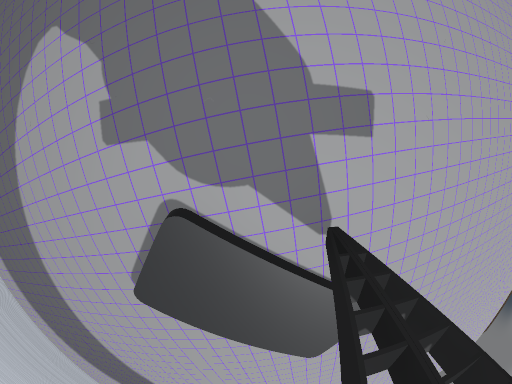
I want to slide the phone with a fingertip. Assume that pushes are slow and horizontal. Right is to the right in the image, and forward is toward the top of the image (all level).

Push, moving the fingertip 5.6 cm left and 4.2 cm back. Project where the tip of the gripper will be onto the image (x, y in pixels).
(231, 295)

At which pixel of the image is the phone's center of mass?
(263, 309)

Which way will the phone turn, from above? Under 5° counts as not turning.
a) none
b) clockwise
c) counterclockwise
c

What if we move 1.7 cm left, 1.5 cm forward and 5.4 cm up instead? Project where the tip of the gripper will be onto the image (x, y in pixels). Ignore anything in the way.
(344, 287)
